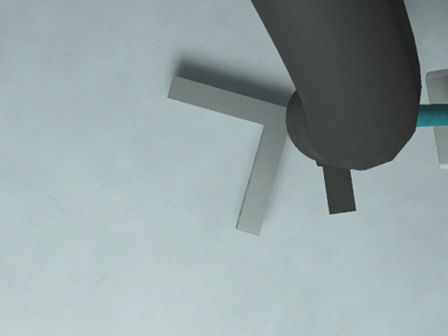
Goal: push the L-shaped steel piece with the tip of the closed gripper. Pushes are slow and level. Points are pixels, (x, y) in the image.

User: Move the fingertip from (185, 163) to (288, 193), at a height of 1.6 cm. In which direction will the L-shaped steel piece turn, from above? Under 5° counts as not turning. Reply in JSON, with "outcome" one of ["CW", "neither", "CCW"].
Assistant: {"outcome": "CCW"}
